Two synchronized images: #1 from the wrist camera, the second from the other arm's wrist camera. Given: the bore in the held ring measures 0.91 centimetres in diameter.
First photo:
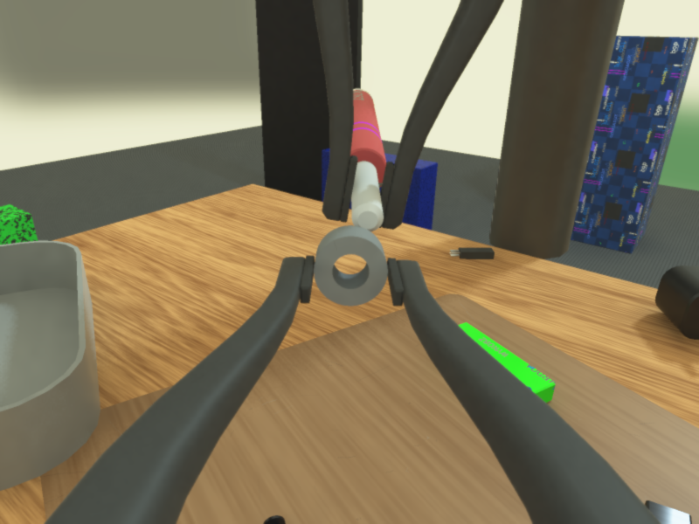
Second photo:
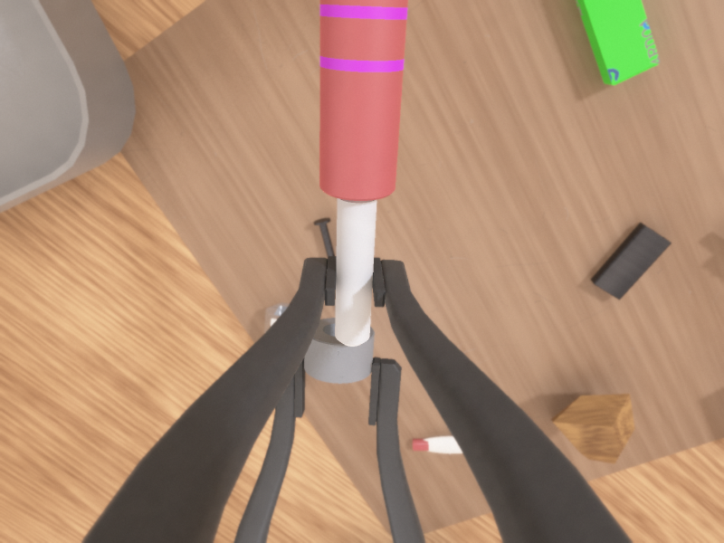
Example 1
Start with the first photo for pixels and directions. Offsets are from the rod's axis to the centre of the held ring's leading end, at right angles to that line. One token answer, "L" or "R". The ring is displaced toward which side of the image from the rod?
L

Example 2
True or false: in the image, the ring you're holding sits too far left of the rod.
True

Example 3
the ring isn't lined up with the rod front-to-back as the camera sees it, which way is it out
back, away from the camera

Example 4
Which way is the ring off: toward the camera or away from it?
Away from the camera, 9.1 mm.

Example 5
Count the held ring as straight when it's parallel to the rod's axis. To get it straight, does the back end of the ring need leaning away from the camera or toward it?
Away from the camera
